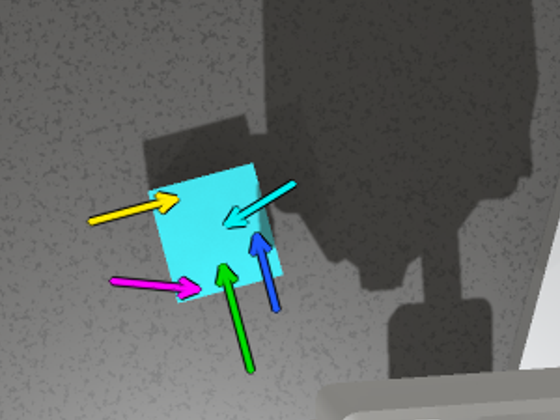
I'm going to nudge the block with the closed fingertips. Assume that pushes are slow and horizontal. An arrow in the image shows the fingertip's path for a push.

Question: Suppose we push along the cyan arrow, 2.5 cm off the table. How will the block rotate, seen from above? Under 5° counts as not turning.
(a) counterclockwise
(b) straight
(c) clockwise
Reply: b

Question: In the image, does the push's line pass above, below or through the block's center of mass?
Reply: Through it

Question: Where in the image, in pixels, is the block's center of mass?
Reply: (213, 231)

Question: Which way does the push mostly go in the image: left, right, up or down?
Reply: left

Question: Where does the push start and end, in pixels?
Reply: From (292, 183) to (227, 223)
